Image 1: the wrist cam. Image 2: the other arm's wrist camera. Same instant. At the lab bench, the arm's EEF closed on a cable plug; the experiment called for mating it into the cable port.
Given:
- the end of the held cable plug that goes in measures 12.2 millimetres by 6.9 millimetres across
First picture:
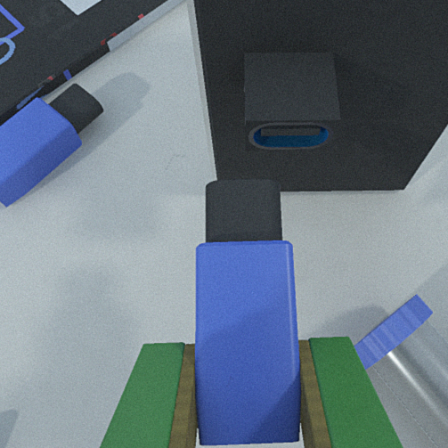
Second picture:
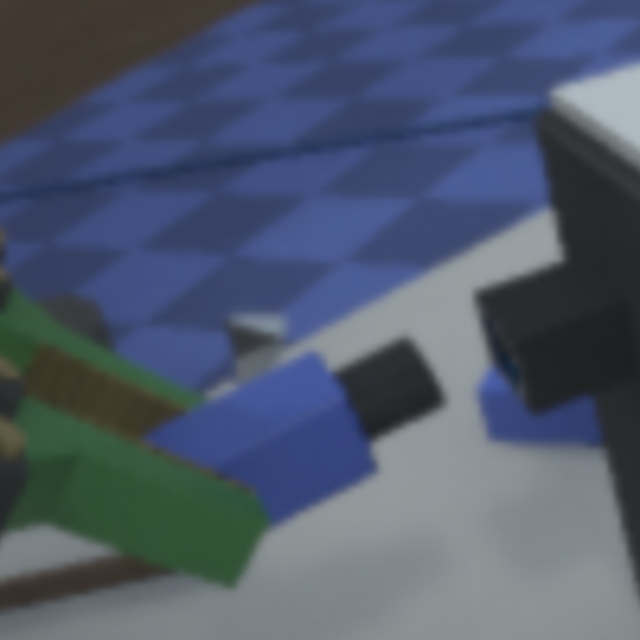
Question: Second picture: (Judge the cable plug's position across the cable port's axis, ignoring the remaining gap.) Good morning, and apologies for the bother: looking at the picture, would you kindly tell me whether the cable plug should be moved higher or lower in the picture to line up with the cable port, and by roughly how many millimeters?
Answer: Lower, by 1.2 mm

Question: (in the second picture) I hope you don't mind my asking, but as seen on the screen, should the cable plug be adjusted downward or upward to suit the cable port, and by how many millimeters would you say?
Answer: Downward, 1.2 mm

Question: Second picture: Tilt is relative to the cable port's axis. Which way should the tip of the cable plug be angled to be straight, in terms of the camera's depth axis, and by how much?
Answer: Away from the camera, 3°

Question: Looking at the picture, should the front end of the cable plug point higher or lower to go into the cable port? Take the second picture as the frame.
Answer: lower

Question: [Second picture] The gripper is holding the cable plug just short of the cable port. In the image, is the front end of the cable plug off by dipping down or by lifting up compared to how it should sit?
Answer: up

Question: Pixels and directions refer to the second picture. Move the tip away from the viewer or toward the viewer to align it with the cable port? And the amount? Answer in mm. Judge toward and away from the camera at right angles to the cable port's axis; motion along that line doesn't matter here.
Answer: 8.5 mm toward

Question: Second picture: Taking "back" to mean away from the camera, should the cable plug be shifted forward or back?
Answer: forward
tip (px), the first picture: (242, 185)
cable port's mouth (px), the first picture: (290, 136)
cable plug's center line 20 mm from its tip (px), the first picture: (246, 310)
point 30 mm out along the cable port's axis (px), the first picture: (301, 320)
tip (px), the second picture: (426, 368)
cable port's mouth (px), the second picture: (501, 352)
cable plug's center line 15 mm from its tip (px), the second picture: (314, 425)
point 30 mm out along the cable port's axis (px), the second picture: (254, 442)
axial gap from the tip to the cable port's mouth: 7.5 mm
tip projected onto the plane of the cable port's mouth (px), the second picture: (484, 347)
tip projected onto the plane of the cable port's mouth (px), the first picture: (242, 145)

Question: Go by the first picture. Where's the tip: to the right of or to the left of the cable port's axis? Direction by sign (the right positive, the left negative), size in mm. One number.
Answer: -8.2

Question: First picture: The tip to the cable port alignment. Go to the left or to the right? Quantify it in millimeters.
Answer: 8.2 mm right

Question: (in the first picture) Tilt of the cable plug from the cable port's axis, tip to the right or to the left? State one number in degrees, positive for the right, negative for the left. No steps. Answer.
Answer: 0
